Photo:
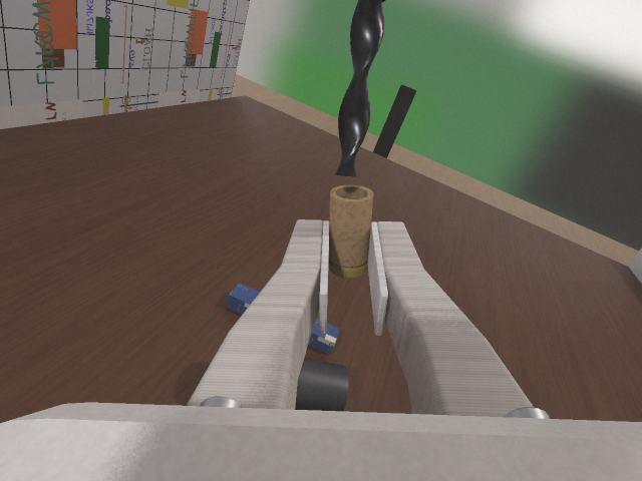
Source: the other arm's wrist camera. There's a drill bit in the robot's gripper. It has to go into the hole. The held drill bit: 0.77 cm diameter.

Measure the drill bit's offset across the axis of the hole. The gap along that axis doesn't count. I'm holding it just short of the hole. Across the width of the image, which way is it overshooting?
To the left.
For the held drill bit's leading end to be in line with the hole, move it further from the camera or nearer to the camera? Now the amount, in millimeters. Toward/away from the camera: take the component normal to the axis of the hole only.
Further, 0.3 mm
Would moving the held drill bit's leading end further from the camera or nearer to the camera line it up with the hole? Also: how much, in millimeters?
Further, 0.3 mm
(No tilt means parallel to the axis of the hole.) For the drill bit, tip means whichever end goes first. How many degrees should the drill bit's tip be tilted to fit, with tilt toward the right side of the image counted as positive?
6°
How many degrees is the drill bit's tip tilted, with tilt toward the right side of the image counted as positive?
-6°
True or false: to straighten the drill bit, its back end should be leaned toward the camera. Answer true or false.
true
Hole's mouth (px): (351, 192)
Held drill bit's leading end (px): (345, 175)
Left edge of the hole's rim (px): (335, 192)
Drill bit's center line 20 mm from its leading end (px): (358, 90)
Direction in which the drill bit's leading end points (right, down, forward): [-0.13, 0.96, 0.24]
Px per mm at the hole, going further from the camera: 1.5
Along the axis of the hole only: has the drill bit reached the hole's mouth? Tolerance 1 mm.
No
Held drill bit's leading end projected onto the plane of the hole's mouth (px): (344, 193)
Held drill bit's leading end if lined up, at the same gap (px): (352, 175)
